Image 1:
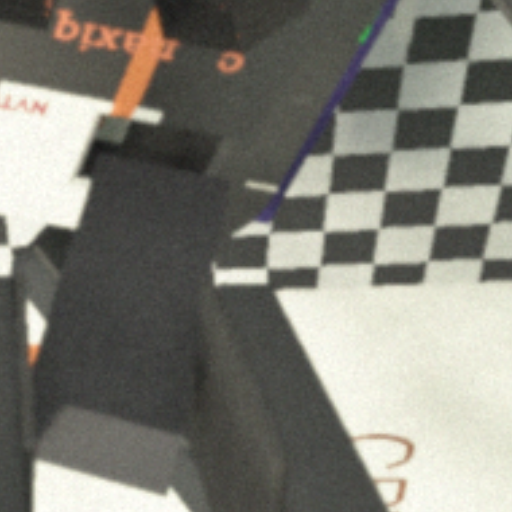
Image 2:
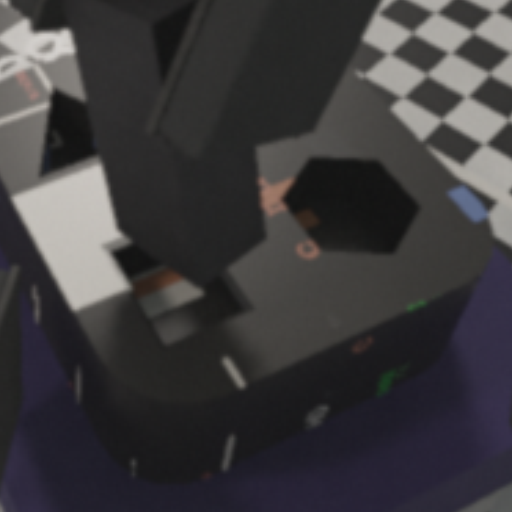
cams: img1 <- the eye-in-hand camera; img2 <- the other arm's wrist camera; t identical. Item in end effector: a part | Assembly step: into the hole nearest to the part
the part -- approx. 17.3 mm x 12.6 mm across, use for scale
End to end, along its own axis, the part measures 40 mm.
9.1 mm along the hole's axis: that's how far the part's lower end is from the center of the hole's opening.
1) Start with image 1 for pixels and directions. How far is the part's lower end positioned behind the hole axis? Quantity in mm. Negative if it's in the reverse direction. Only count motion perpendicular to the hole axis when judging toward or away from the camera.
-1.5
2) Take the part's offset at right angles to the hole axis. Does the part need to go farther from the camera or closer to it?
Farther from the camera, by 1.5 mm.
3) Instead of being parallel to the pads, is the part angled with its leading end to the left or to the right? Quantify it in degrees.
Right, 15.3°
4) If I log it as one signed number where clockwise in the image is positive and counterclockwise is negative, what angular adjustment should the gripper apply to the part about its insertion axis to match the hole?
12.9°
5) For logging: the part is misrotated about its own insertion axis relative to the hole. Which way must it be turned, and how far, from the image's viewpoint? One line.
clockwise 12.9 degrees
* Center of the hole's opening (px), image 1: (148, 162)
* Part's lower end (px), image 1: (159, 199)
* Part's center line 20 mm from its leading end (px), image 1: (130, 311)
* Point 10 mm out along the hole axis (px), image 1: (155, 212)
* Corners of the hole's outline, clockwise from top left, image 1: (102, 117), (225, 141), (192, 204), (75, 182)
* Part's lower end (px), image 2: (189, 234)
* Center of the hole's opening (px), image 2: (175, 276)
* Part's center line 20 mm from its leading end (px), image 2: (168, 118)
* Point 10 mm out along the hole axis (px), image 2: (179, 234)
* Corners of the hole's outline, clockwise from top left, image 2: (108, 247), (184, 217), (245, 306), (165, 341)
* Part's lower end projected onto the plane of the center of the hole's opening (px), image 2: (185, 272)
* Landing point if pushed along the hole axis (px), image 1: (152, 154)
